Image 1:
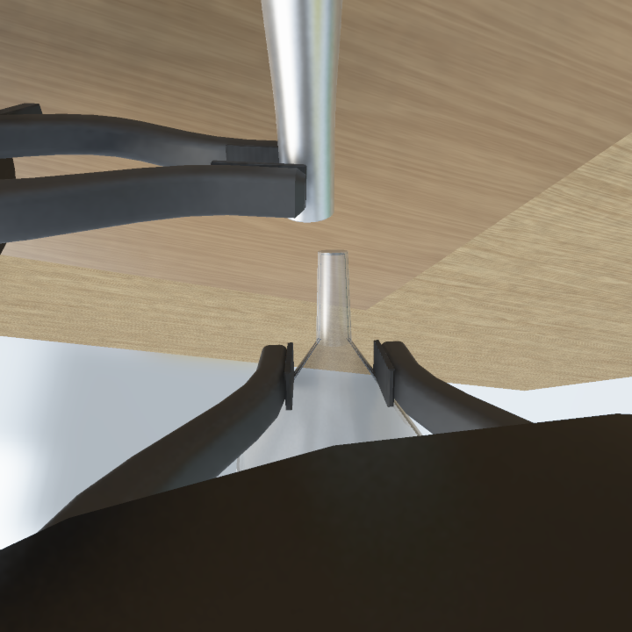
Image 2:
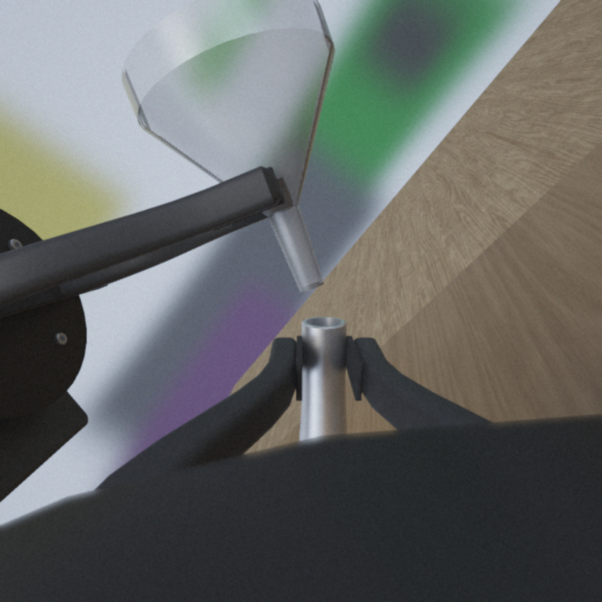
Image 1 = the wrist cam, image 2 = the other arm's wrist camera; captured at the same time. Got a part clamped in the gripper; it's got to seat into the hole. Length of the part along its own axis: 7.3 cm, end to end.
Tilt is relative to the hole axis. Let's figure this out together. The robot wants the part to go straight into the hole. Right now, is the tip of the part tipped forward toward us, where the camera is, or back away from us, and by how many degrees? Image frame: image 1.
Back away from us, 21 degrees.
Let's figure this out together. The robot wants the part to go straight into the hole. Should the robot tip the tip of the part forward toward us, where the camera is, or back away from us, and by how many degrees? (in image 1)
Forward toward us, 21 degrees.
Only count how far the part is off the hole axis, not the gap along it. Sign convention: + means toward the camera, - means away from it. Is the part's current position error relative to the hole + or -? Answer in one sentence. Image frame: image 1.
The error is +.
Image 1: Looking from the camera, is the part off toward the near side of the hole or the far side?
Near side
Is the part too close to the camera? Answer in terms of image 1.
Yes.
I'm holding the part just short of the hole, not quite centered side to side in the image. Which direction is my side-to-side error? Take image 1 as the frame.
Rightward.
